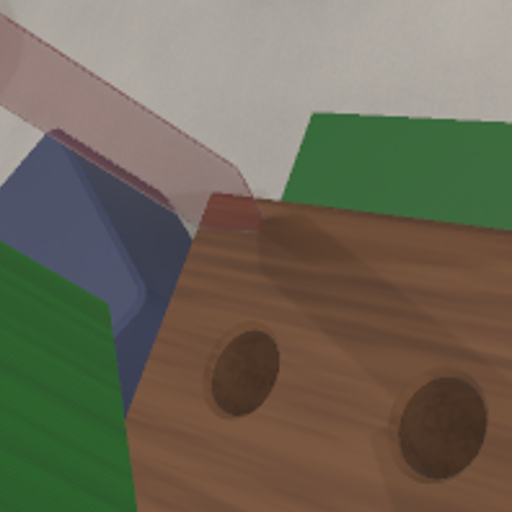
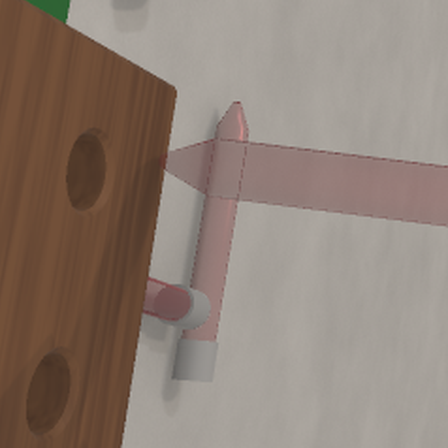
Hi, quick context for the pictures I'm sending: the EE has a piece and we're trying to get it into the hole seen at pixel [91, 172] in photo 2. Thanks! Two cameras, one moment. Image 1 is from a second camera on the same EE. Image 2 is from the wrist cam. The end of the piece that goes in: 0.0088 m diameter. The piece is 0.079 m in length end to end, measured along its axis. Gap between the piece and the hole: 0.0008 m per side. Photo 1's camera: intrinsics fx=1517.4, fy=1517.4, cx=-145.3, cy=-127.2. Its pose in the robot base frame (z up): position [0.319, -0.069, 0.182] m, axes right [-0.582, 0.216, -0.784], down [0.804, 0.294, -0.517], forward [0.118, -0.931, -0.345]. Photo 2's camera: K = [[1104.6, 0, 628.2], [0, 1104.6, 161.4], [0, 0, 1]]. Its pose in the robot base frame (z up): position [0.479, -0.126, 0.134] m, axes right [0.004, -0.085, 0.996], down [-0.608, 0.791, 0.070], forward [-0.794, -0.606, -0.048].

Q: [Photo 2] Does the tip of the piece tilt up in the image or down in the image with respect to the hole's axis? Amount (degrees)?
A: Up, 3°

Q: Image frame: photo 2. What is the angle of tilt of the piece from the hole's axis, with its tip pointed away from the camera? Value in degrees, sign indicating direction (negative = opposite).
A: 1

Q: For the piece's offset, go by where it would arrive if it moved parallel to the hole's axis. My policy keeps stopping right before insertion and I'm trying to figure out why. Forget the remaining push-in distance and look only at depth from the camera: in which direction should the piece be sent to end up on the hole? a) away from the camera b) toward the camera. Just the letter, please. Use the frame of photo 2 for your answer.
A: b

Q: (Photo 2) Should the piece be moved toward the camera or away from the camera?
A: toward the camera
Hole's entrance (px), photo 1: (240, 369)
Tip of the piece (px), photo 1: (257, 222)
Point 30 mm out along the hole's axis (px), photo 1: (51, 259)
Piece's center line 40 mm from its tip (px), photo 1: (24, 74)
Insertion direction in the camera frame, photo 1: [0.78, 0.52, 0.34]
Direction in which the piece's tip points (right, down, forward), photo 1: [0.76, 0.51, 0.40]
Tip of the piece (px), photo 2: (162, 160)
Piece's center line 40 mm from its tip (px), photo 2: (424, 193)
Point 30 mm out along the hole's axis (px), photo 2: (313, 188)
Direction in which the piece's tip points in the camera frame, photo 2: [-0.99, -0.12, 0.07]
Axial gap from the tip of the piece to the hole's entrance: 0.8 mm
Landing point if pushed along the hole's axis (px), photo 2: (157, 160)
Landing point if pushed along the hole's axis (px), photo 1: (262, 225)
